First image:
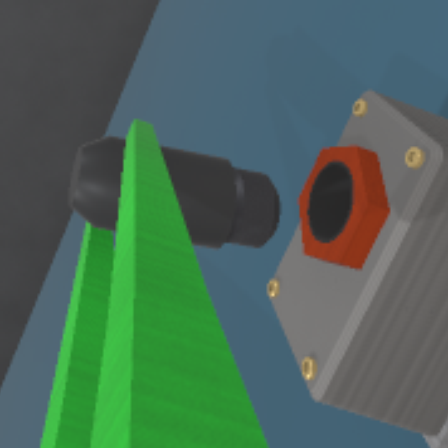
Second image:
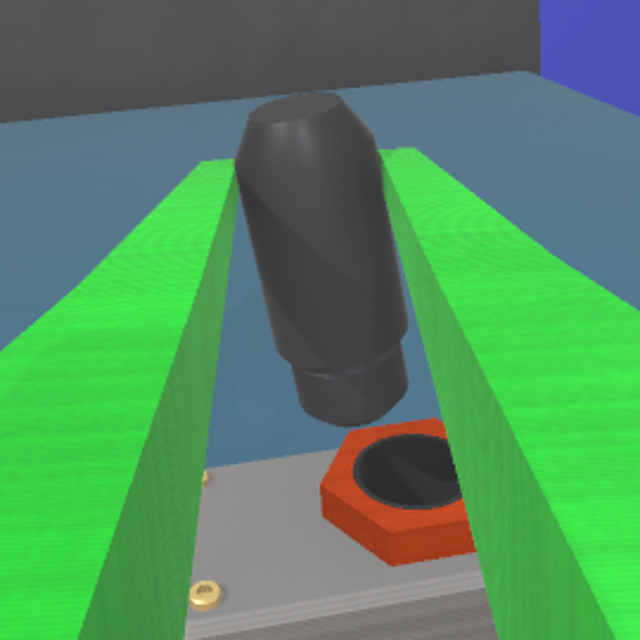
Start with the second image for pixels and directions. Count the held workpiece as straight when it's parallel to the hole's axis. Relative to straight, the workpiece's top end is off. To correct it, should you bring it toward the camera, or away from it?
away

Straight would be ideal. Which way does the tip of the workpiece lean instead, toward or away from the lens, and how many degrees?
Away from the lens, 3.4°

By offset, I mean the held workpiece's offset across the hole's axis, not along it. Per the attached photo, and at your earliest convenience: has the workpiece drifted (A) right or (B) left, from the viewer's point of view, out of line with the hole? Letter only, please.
B

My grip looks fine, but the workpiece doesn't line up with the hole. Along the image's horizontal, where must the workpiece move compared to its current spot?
To the right of it.

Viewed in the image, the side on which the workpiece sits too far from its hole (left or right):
Left

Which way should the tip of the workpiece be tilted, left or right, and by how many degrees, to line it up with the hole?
Left, 7.3 degrees

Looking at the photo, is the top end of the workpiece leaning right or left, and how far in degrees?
Left, 7.3°

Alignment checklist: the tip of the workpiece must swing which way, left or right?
left
